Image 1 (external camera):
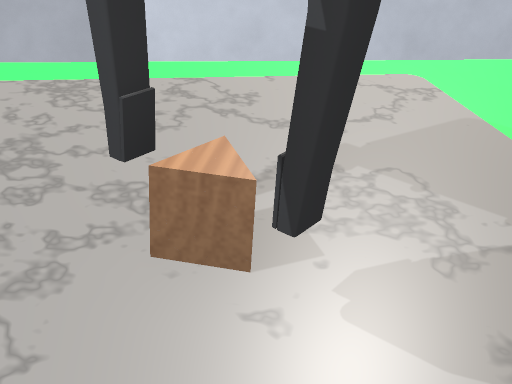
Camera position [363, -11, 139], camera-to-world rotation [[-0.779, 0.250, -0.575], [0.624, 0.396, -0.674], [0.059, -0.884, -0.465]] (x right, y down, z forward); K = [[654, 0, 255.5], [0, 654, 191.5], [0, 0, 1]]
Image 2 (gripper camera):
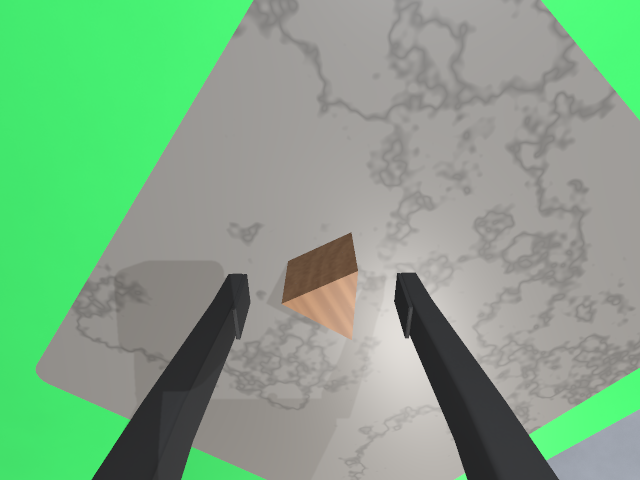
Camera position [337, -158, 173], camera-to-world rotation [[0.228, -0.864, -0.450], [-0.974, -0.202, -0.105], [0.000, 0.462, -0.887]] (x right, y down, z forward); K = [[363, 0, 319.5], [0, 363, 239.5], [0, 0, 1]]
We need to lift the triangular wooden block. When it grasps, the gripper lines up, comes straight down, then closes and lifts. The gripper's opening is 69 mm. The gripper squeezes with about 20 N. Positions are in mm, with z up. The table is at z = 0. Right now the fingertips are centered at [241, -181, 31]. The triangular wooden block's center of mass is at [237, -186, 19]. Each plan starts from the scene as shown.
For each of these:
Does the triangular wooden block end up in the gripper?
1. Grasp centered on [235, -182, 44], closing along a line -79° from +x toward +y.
No.
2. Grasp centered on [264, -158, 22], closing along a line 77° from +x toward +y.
No.
